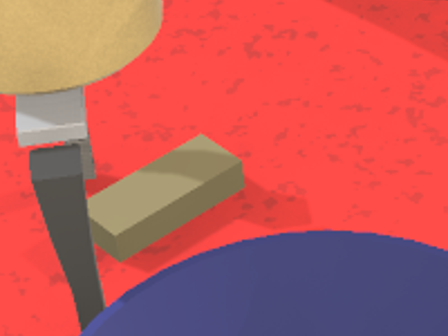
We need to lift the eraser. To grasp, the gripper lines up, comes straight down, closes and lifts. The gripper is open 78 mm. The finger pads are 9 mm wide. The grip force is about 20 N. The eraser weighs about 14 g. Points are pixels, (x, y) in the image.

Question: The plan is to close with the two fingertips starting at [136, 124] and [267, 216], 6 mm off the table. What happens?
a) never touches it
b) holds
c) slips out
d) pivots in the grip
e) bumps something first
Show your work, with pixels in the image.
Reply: Way in: clear.
The fingers overlap it by 7 mm from their tips.
Width at the pads: 23 mm
Once gripped, the pads press on it head-on.
Weight: about 14 g
Center of mass: [161, 196], 20 mm horizontally from the middle of where it's gripped
The pads can hold that.
Answer: b
